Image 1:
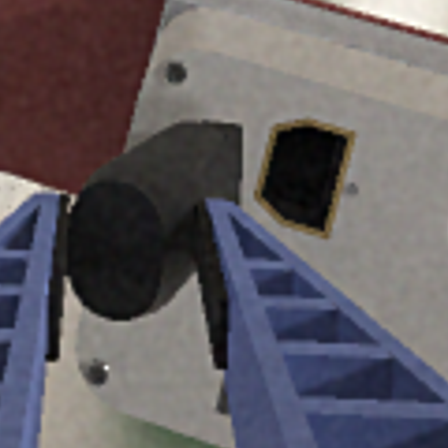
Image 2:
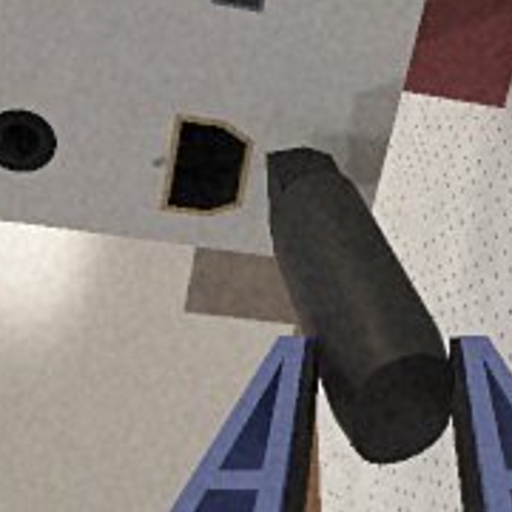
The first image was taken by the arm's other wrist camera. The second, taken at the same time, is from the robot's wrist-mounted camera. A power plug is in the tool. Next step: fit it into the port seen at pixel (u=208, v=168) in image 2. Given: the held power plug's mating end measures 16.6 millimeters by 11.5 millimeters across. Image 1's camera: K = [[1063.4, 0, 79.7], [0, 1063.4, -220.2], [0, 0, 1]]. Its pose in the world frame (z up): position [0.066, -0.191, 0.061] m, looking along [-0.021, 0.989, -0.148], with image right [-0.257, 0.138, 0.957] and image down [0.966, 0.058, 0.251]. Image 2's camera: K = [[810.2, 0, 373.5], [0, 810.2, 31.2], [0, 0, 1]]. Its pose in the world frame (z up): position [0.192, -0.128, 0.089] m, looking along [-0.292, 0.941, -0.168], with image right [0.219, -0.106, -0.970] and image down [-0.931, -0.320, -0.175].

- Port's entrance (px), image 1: [302, 173]
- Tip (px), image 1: [209, 169]
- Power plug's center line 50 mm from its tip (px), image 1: [115, 248]
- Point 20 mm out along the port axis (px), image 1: [311, 212]
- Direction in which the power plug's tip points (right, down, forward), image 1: [0.36, 0.13, 0.92]
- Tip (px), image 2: [299, 187]
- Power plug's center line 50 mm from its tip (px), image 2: [401, 405]
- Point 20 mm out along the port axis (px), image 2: [197, 229]
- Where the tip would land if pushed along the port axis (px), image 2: [298, 170]
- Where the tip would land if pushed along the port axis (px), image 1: [210, 159]

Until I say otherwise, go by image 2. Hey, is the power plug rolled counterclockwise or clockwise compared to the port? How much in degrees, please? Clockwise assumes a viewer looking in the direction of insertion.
Counterclockwise, 13 deg

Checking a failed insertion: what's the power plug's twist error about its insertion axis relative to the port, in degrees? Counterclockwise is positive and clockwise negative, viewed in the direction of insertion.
13°

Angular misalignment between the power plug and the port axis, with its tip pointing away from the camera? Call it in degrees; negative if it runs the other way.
-3

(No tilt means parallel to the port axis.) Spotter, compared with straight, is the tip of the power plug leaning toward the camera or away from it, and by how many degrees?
Toward the camera, 3°

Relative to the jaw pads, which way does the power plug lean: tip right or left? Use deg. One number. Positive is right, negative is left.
-20

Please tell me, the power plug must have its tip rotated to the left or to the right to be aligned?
To the right.

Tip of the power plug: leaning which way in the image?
Left

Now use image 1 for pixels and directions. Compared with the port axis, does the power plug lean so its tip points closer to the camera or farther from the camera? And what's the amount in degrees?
Farther, 6 deg

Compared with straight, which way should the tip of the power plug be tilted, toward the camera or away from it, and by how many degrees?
Toward the camera, 6°

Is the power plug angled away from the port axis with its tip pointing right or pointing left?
Right
